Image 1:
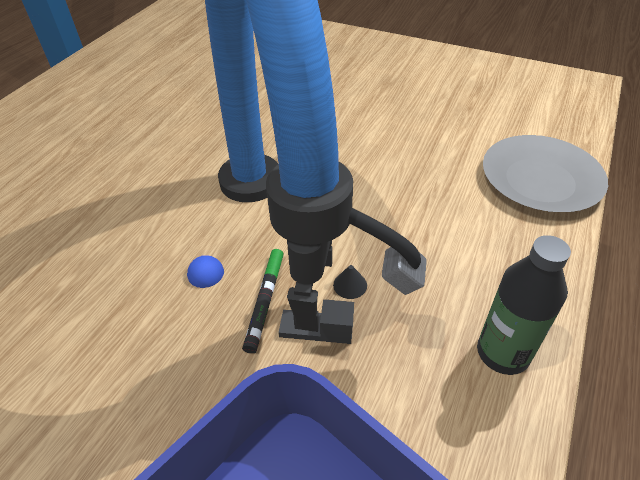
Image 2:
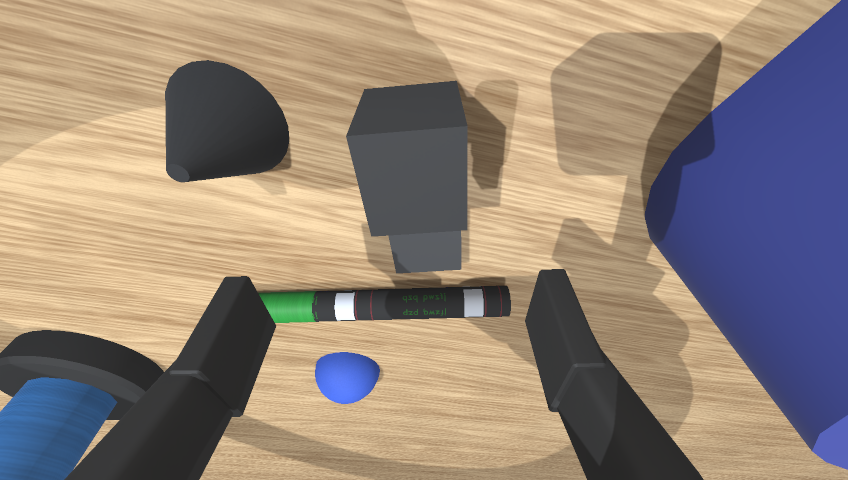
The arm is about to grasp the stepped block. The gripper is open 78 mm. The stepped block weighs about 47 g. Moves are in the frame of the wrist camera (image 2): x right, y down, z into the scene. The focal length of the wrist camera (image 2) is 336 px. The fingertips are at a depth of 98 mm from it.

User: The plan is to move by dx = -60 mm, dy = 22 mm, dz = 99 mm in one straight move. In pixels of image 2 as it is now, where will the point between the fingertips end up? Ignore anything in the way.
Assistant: (308, 306)

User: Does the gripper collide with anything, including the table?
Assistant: Yes

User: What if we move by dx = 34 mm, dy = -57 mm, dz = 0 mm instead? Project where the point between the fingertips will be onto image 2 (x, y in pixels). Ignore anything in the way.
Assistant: (512, 103)

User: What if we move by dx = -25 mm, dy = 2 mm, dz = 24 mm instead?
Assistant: (333, 293)
